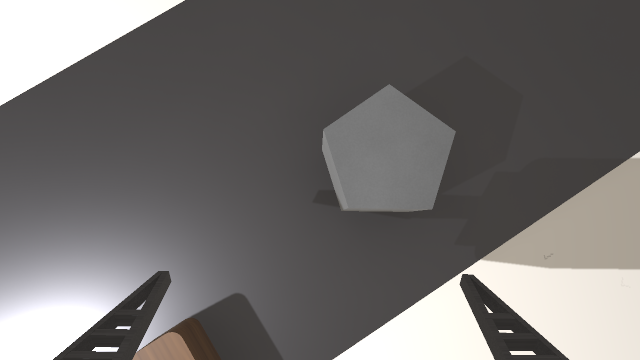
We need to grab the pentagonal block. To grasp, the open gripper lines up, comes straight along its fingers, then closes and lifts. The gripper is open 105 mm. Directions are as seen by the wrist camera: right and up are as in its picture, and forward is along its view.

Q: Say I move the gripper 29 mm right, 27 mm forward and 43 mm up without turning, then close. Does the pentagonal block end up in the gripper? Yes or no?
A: Yes
